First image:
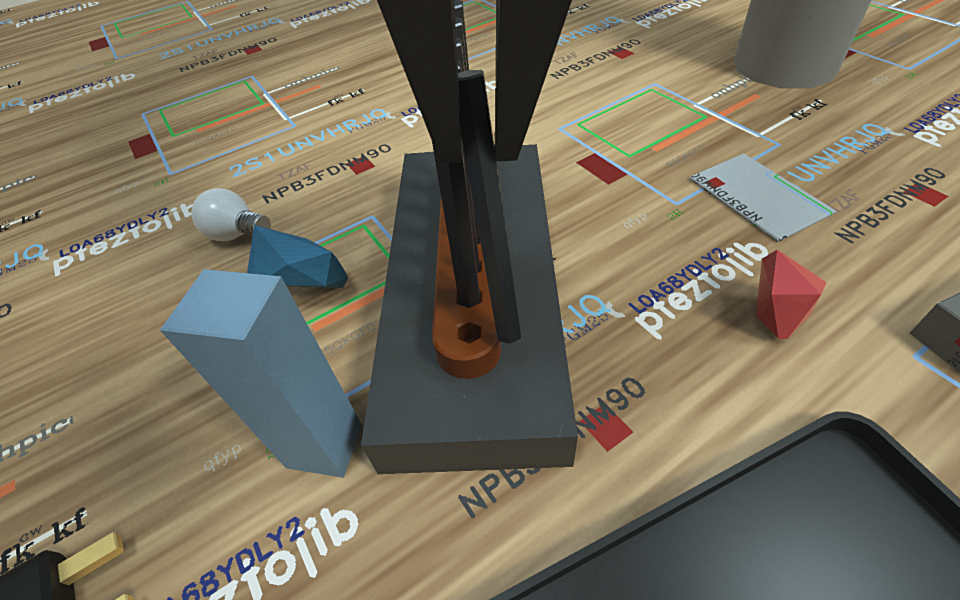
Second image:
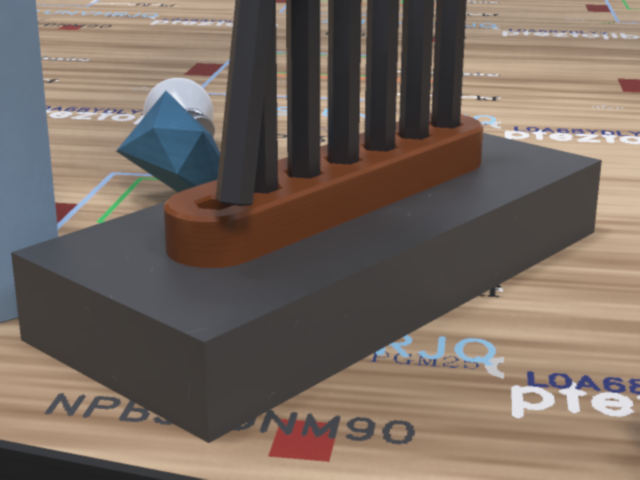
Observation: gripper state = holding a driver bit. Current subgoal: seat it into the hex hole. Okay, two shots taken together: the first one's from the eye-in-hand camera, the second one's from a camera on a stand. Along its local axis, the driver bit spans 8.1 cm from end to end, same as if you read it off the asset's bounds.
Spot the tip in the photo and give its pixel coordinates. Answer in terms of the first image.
(509, 336)
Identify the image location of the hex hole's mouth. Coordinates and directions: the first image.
(469, 331)
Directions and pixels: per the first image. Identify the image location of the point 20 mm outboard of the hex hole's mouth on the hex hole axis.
(463, 293)
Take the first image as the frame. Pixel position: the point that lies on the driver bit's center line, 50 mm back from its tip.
(487, 195)
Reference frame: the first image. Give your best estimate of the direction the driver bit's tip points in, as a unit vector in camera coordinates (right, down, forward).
[0.15, 0.81, 0.57]
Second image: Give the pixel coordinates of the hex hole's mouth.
(215, 202)
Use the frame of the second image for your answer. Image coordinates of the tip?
(233, 203)
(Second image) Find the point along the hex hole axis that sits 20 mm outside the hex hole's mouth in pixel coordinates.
(212, 121)
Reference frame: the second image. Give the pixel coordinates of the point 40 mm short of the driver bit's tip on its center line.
(252, 23)
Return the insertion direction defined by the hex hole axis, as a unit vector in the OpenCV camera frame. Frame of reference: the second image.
[0.00, 0.93, 0.38]
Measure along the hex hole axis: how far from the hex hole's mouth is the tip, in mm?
5.0 mm
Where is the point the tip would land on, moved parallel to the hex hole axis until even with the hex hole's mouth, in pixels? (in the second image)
(234, 224)
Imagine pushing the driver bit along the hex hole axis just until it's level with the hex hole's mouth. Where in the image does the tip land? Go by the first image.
(510, 345)
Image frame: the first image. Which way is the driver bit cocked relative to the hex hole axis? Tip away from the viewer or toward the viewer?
Toward
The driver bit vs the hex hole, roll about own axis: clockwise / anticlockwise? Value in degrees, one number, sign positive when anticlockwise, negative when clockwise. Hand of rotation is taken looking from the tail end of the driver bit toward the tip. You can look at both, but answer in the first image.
0
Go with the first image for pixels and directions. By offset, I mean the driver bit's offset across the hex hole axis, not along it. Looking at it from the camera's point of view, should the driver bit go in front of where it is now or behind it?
behind
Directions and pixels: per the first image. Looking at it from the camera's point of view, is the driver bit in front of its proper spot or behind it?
front
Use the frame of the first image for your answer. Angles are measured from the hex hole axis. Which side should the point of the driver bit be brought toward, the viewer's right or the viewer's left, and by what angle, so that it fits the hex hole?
The viewer's left, 4°
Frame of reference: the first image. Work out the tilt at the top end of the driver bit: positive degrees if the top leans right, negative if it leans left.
-4°
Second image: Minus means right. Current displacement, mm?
-4.3 mm
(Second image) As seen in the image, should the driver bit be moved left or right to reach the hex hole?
Left
